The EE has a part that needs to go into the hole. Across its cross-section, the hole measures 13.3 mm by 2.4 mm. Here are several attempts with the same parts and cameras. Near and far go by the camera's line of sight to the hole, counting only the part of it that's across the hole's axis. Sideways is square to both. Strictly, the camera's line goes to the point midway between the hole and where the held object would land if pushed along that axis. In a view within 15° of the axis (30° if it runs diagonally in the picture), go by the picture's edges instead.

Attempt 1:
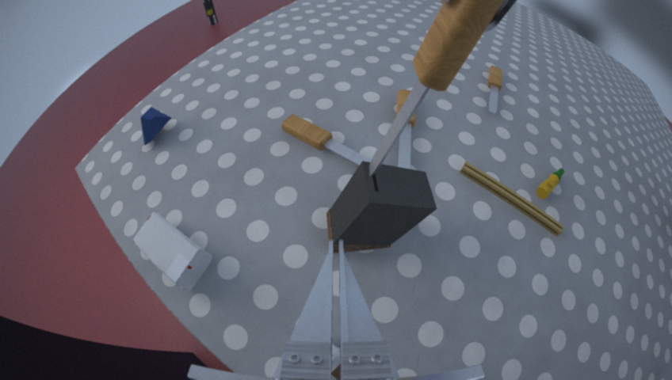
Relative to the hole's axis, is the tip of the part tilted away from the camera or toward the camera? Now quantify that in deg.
2° away
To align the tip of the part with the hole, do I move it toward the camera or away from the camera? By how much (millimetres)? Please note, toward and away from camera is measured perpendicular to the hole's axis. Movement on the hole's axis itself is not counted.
2.0 mm toward

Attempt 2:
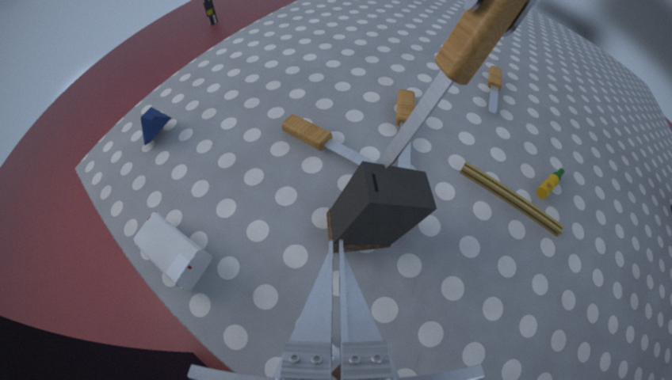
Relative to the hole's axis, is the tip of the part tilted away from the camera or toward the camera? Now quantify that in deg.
5° toward
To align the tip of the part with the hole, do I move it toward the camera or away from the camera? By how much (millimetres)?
14.5 mm toward

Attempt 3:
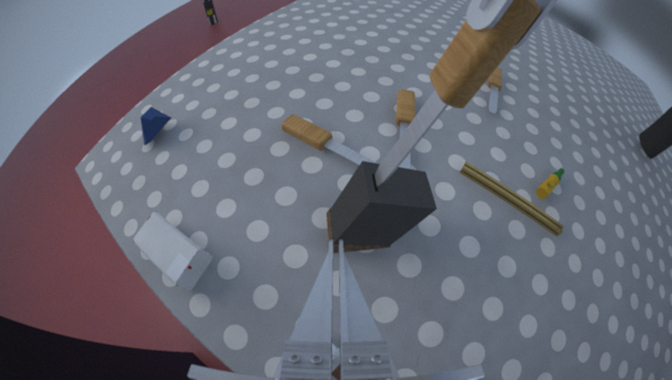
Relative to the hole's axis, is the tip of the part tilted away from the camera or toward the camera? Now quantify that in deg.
0°
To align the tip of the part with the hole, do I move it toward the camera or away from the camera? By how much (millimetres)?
0.0 mm

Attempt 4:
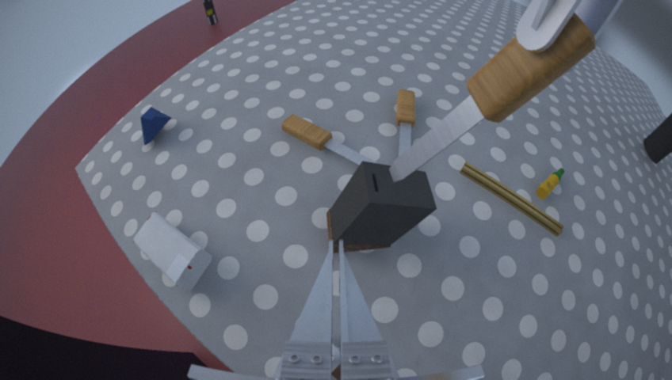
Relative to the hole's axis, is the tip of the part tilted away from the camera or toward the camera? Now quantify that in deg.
3° away

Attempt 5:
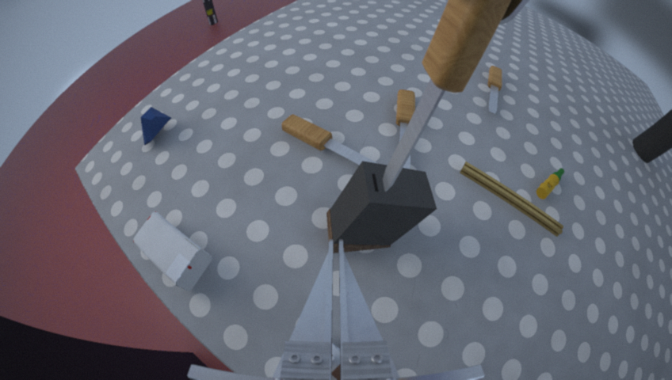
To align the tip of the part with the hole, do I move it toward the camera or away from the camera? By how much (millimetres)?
6.7 mm away

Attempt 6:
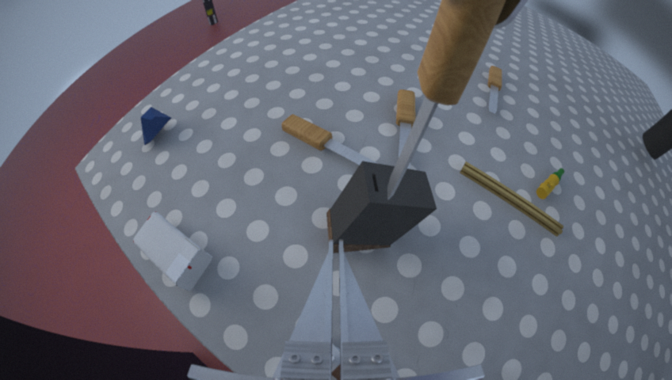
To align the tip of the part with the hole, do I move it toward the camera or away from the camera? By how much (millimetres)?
9.4 mm away
